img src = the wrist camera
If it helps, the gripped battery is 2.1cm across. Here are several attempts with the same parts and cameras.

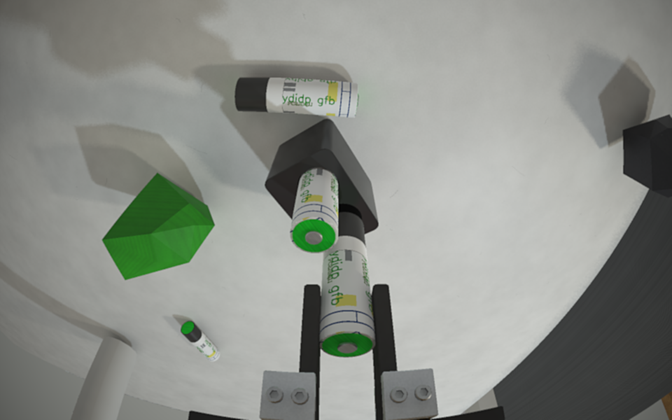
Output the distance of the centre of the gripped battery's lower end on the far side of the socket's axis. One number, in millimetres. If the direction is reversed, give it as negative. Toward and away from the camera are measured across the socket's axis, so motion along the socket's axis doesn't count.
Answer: -6

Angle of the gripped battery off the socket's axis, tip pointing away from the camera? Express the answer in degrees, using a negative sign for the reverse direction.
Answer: 0

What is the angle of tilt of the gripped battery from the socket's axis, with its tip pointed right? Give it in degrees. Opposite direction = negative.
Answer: 0
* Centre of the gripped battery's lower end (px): (343, 227)
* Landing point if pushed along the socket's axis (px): (343, 210)

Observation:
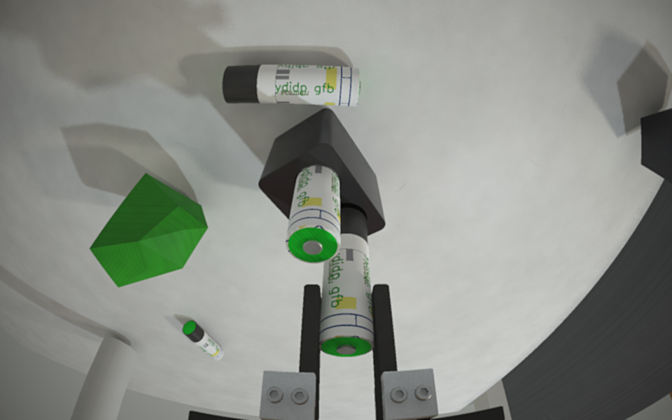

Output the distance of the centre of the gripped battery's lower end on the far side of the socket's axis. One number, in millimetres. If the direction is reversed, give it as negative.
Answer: 0

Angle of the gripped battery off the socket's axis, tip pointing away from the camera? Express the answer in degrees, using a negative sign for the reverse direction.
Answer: -2

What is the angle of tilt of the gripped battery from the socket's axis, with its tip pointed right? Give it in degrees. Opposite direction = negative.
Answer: +1
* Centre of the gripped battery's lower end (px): (346, 222)
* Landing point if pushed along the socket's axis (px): (346, 220)

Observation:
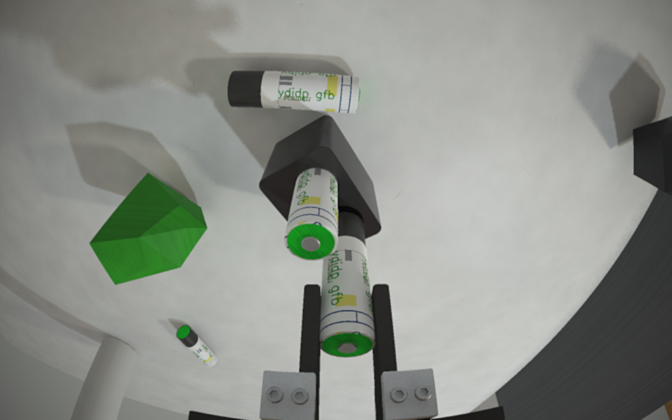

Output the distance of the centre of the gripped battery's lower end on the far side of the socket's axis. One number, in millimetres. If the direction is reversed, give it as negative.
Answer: 0

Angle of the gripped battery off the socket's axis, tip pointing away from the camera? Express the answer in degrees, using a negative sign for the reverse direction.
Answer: 0

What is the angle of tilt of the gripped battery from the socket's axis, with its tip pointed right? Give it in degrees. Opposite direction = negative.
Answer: 0
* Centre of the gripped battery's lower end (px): (343, 227)
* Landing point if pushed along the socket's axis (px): (343, 222)

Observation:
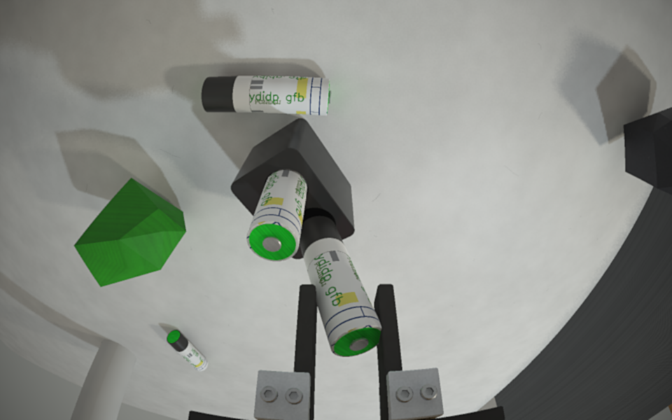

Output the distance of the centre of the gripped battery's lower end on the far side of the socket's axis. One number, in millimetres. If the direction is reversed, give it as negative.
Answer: +1

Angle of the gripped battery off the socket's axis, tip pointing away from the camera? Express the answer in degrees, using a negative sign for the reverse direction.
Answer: +2

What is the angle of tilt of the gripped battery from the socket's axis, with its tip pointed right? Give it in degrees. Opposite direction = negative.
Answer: -15
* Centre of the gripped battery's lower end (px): (316, 232)
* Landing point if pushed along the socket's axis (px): (317, 226)

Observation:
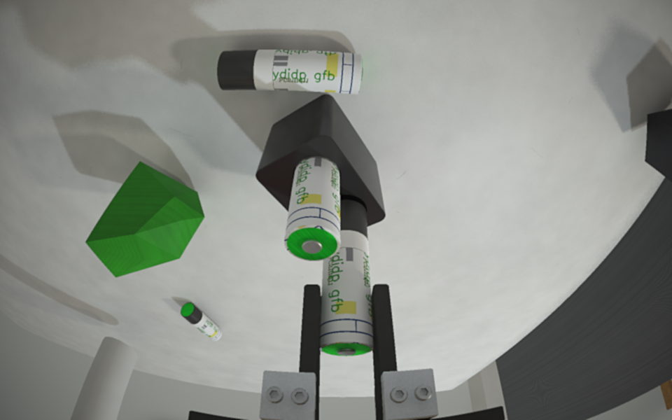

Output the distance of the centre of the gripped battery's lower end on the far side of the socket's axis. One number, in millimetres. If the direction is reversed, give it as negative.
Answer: -1

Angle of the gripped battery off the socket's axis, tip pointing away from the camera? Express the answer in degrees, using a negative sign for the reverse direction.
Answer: -5

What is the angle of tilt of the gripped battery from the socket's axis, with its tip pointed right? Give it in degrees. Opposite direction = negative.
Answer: +1
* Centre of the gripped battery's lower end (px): (345, 213)
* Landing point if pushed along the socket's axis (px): (345, 209)
